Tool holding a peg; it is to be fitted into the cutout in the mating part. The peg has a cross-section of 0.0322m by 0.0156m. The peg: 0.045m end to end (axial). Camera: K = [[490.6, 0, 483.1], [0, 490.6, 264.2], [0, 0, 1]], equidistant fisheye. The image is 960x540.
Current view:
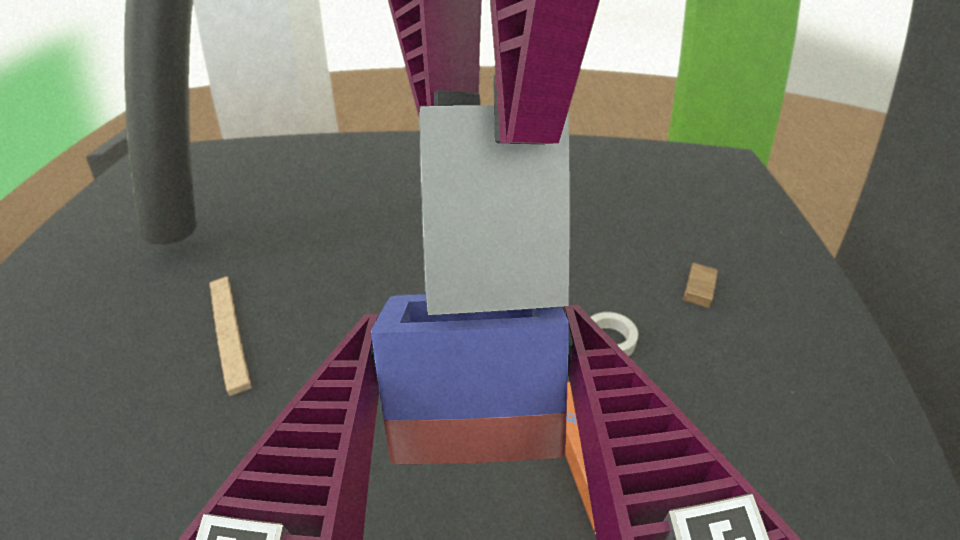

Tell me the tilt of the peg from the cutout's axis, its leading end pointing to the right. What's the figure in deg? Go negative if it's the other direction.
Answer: -1
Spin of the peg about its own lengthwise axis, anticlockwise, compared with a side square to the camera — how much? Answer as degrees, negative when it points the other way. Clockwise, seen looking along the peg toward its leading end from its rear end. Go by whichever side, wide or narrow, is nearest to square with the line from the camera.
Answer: 9
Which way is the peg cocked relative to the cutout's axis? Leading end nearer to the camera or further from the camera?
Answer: nearer
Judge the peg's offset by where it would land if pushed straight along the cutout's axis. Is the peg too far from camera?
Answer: No
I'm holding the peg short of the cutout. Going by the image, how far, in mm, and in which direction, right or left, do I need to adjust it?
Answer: 6 mm, left
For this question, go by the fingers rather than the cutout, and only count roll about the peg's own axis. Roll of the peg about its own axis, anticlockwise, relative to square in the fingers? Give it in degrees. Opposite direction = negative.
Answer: -26
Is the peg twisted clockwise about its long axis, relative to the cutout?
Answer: no
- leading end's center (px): [494, 301]
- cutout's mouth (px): [469, 308]
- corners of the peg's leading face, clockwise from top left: [426, 297], [550, 289], [568, 305], [428, 314]
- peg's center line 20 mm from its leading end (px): [492, 218]
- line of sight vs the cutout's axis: 71°
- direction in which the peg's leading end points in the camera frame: [0.02, 0.98, 0.20]
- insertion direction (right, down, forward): [0.05, 0.97, 0.24]
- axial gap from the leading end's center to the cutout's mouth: 3 mm
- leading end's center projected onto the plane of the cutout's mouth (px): [494, 313]
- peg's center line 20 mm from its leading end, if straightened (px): [490, 218]
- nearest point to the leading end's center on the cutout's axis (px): [469, 297]
